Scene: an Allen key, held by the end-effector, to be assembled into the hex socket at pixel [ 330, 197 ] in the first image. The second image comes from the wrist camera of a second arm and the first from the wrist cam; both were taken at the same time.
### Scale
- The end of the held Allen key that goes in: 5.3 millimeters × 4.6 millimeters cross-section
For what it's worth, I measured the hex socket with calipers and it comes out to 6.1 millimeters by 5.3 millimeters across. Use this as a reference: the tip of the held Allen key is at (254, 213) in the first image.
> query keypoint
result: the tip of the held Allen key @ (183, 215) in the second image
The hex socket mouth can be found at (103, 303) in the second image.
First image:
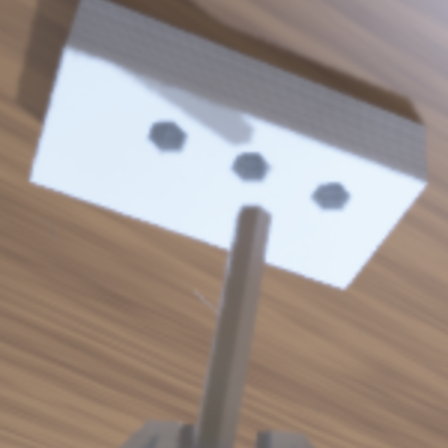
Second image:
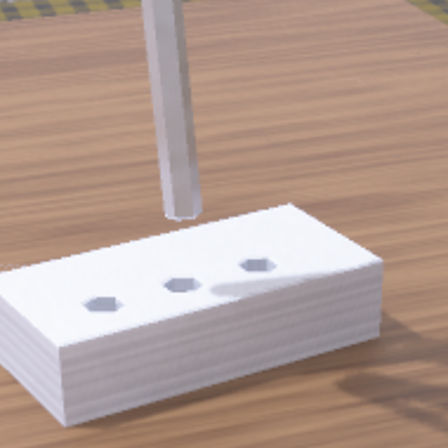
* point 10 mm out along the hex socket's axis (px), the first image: (327, 246)
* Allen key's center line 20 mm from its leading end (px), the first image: (232, 337)
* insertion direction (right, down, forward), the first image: [0.12, -0.82, 0.57]
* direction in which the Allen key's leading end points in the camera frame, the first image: [0.16, -0.88, 0.44]
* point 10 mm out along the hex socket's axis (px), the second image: (99, 236)
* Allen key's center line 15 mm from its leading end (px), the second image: (172, 105)
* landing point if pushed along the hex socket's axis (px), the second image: (186, 290)
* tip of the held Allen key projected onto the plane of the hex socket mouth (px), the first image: (261, 159)
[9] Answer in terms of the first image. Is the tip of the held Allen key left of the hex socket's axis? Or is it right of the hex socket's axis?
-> left
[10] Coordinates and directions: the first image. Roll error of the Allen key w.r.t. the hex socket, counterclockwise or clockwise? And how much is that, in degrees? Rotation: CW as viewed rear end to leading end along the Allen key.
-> 5° counterclockwise
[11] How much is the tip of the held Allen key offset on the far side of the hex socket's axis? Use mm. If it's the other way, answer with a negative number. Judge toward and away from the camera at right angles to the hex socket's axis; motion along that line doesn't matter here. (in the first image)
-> -6.5
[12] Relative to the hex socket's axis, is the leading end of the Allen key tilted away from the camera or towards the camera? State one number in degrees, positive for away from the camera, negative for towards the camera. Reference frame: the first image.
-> -8
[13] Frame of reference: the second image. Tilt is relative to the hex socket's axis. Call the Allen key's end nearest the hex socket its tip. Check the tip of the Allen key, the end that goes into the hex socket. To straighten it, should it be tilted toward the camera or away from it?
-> Away from it
